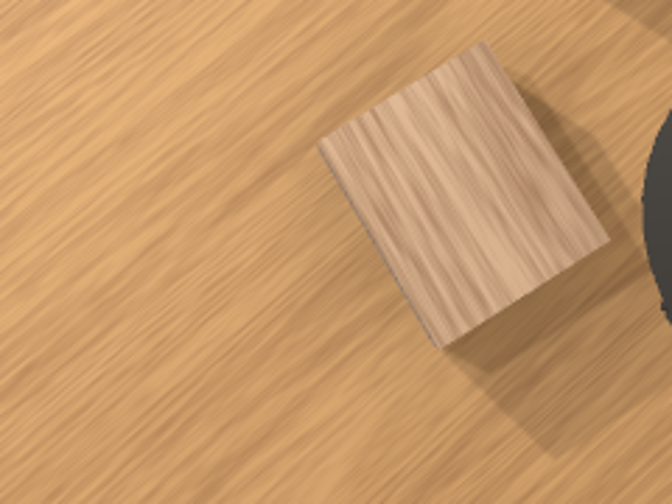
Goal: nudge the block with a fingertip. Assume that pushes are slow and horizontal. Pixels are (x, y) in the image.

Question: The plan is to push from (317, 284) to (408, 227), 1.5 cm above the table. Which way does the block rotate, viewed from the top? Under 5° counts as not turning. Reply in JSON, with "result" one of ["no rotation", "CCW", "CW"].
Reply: {"result": "no rotation"}
